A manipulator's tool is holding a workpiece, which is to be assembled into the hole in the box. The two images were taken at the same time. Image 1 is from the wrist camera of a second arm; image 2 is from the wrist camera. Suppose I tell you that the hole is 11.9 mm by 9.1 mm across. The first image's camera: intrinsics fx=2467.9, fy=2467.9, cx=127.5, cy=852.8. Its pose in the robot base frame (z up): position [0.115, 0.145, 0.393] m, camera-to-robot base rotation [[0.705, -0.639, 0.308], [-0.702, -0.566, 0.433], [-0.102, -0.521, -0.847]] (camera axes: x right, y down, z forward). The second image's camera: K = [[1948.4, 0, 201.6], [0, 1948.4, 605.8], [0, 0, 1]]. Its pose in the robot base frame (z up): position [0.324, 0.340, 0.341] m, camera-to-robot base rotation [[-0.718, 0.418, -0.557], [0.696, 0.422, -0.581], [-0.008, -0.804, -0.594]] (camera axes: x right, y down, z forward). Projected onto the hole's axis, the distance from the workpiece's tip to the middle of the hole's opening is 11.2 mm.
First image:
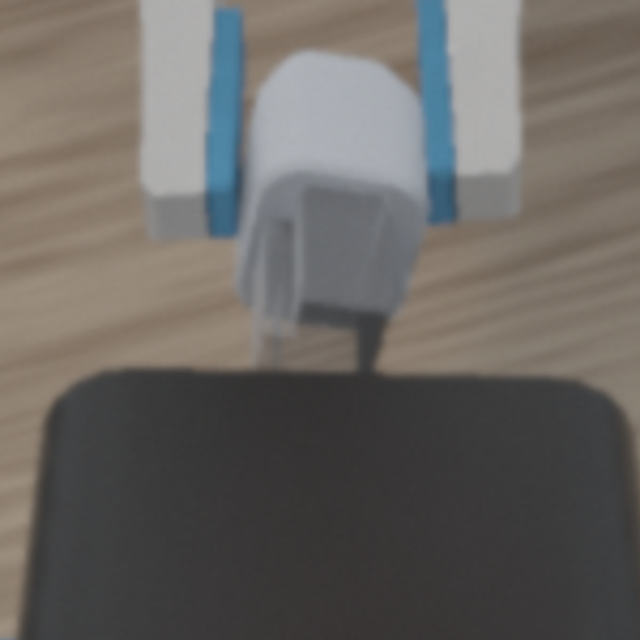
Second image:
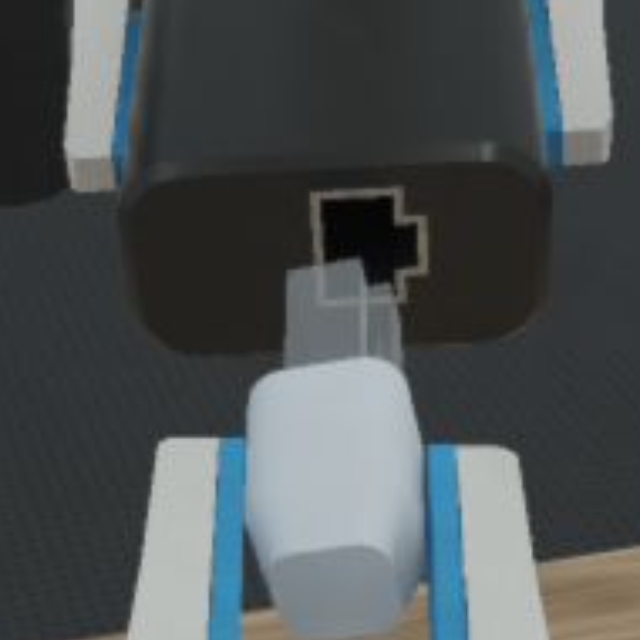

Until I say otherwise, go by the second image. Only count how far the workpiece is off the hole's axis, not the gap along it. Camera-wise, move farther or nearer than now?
Farther
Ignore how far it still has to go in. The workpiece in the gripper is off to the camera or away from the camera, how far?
To the camera, 1 mm.
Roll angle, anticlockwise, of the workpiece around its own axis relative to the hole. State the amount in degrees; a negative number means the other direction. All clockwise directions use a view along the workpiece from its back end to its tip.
9
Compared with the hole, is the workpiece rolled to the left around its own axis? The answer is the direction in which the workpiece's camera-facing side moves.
Yes
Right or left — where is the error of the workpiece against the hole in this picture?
Left
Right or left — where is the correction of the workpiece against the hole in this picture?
Right
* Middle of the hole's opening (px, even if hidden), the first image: (300, 481)
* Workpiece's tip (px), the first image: (330, 370)
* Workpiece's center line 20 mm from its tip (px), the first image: (330, 217)
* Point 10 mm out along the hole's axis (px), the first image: (301, 395)
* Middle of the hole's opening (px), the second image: (358, 248)
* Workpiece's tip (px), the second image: (336, 312)
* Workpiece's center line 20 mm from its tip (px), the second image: (336, 462)
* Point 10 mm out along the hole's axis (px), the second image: (359, 314)
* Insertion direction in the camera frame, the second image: [0.05, -0.74, 0.67]
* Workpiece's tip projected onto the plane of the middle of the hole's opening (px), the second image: (336, 237)
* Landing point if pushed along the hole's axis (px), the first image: (330, 466)
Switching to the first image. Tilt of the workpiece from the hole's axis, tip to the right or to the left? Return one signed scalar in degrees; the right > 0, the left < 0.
0
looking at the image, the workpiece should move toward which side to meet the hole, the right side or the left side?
the left side
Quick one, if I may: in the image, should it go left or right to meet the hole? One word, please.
left
